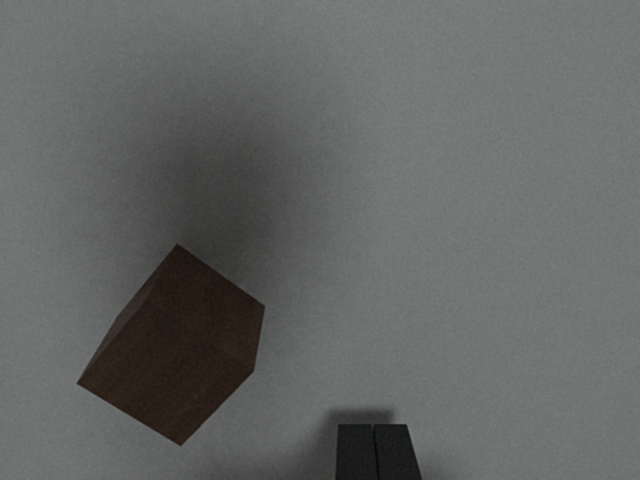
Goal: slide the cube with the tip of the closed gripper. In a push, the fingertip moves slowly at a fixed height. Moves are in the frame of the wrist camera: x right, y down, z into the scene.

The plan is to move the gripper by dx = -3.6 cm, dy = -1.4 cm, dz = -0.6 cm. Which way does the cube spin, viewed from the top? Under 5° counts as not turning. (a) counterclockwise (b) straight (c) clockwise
c
